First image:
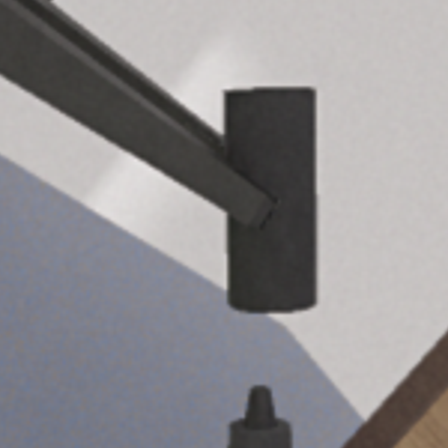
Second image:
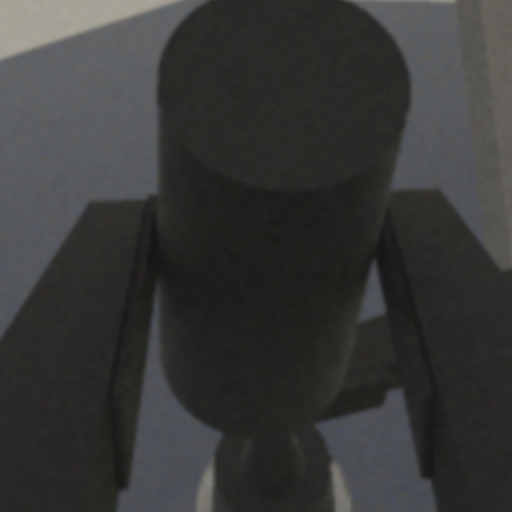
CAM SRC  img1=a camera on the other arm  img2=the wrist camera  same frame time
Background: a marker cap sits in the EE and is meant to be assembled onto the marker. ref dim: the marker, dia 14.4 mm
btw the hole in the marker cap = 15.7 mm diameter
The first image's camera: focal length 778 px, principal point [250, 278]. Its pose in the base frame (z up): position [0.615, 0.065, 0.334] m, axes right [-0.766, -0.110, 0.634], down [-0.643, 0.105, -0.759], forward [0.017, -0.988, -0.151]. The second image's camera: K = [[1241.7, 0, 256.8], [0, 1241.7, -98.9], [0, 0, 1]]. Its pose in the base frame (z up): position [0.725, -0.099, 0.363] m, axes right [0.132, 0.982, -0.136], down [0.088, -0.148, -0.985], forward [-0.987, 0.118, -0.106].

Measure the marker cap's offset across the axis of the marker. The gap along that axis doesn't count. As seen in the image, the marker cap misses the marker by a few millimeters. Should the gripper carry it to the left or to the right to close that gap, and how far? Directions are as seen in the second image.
To the right, 1.4 mm

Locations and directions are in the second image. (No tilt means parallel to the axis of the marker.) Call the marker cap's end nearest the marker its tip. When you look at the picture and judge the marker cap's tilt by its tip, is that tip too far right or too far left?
The tip is too far left.

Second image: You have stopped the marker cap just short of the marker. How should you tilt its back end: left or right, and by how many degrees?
Left, 4°

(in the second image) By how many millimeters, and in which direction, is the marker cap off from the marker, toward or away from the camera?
2.3 mm away from the camera

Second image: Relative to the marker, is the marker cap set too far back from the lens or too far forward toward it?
Too far back from the lens, 2.3 mm.
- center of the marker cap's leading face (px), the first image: [272, 304]
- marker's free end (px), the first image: [260, 388]
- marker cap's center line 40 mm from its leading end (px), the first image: [269, 102]
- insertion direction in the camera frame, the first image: [0.00, 0.99, 0.11]
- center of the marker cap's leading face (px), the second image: [253, 343]
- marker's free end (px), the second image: [271, 437]
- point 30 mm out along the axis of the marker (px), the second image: [267, 301]
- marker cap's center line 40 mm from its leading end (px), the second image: [282, 99]
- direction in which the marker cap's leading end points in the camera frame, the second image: [-0.05, 0.70, 0.71]
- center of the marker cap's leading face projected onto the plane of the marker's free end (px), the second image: [257, 416]
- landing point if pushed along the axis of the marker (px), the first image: [272, 387]

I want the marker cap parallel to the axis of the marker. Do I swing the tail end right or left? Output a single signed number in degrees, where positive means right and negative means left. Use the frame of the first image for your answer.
+1

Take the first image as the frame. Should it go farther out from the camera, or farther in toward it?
Farther in toward the camera, 0.8 mm.
